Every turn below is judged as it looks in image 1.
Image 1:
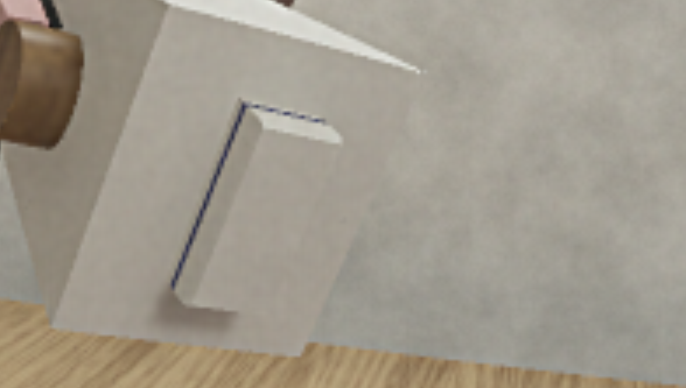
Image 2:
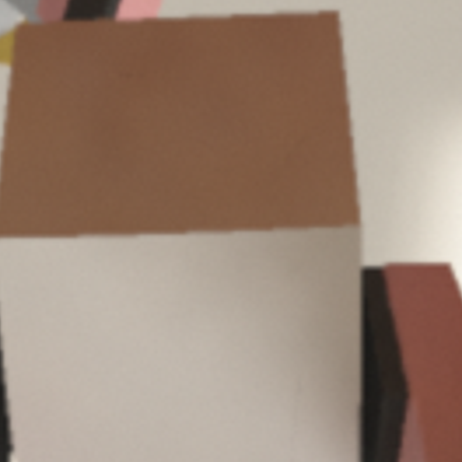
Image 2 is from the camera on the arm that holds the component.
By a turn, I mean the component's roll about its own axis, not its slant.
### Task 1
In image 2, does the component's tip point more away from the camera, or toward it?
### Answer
away
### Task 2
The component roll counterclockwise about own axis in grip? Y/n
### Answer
no
